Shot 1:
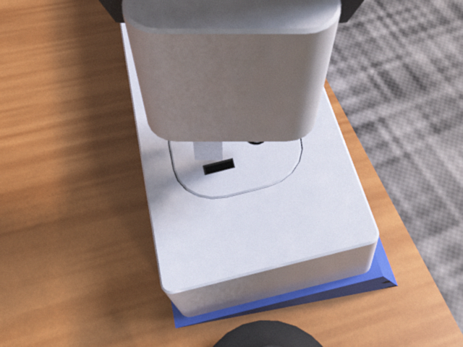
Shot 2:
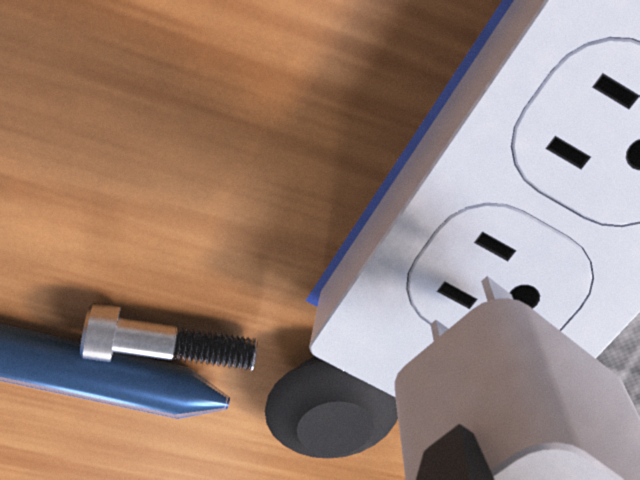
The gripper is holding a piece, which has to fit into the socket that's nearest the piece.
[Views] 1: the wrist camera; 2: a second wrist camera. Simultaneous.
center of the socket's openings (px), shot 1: [233, 140]
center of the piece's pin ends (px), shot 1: [231, 134]
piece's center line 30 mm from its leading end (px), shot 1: [231, 45]
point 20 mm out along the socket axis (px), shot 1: [222, 92]
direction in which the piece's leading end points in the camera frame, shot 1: [0.00, 0.50, 0.87]
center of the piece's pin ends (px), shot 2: [489, 322]
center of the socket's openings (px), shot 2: [498, 283]
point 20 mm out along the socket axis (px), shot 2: [509, 345]
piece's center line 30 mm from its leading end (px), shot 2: [526, 446]
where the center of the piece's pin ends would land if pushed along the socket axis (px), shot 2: [485, 297]
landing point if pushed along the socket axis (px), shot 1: [235, 153]

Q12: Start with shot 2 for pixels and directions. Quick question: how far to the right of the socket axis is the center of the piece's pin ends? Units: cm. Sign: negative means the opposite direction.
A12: -0.28

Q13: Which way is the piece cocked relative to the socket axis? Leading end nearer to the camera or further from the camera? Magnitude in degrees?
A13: nearer, 5°

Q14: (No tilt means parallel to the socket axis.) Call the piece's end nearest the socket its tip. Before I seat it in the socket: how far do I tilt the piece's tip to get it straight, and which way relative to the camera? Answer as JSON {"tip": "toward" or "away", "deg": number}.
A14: {"tip": "away", "deg": 5}

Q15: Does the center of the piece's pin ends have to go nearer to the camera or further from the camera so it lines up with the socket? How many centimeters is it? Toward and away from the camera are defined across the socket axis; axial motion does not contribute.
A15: nearer, 0.27 cm

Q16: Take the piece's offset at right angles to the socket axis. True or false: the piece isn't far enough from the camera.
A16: False

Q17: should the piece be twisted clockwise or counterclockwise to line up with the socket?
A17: counterclockwise

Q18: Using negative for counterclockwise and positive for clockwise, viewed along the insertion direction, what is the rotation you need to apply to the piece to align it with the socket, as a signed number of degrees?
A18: -12°

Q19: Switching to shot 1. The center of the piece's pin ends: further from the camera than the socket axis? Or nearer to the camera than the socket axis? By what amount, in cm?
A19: nearer, 0.39 cm
